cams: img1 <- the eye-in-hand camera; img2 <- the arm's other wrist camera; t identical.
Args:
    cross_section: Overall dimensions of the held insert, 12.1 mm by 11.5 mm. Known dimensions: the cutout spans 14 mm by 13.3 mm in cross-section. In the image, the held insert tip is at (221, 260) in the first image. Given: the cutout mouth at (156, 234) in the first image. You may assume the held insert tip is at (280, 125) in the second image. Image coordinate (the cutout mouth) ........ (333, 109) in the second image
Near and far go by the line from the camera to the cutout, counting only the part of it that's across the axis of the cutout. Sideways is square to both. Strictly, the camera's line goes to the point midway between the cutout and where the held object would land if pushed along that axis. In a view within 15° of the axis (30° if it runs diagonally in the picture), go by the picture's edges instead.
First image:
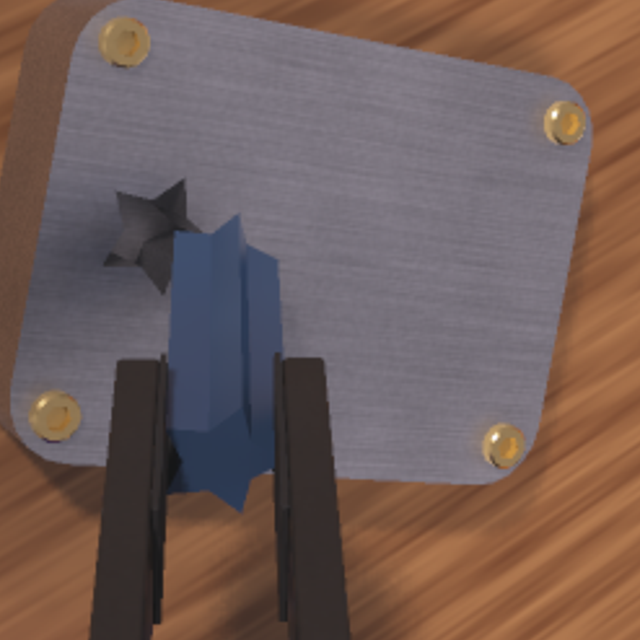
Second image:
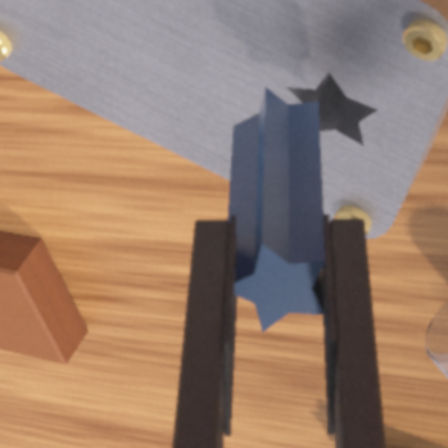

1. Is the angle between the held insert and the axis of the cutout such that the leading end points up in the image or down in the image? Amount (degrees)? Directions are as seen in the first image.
up, 27°
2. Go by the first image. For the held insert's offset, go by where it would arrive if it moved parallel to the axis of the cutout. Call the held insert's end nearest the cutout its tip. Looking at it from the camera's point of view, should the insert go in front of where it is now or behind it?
front
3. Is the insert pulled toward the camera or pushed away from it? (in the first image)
pushed
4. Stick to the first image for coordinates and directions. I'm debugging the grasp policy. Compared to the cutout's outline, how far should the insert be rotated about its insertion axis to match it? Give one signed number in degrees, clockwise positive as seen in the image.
15°
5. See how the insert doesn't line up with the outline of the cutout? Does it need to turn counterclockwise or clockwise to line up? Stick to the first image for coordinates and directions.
clockwise
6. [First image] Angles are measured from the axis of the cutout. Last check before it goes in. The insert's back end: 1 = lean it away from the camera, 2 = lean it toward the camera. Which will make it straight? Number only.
1
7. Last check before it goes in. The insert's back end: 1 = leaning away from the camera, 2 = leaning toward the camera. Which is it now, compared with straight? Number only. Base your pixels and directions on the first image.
2
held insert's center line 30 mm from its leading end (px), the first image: (220, 418)
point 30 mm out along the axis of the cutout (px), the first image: (274, 287)
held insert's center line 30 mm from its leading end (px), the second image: (279, 253)
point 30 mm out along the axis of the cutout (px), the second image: (237, 271)
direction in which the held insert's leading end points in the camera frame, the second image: [-0.06, -0.42, 0.91]
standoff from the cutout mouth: 7.4 mm
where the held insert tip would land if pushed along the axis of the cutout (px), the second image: (302, 89)
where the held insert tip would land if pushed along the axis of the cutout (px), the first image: (194, 248)
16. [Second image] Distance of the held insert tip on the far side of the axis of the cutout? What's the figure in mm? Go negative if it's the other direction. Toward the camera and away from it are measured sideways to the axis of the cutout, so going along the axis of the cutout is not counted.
-0.3
